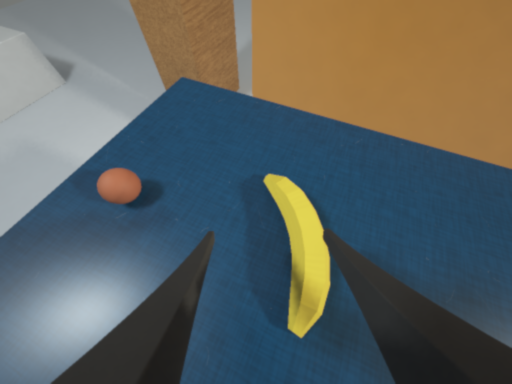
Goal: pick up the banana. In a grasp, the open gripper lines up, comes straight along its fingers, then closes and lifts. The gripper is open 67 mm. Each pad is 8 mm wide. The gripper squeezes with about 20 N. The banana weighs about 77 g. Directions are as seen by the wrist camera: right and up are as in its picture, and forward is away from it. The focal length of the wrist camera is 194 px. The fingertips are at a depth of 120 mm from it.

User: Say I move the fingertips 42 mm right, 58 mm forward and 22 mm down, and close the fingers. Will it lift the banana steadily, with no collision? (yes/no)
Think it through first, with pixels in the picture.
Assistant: Open fingertips: (274, 244) and (347, 243)
Their height above the table: 13 mm
Way in: clear.
The fingers overlap it by 27 mm from their tips.
Width at the pads: 32 mm
Once gripped, the pads press on it head-on.
Weight: about 77 g
Center of mass: (300, 235)
The pads can hold that.
Answer: yes
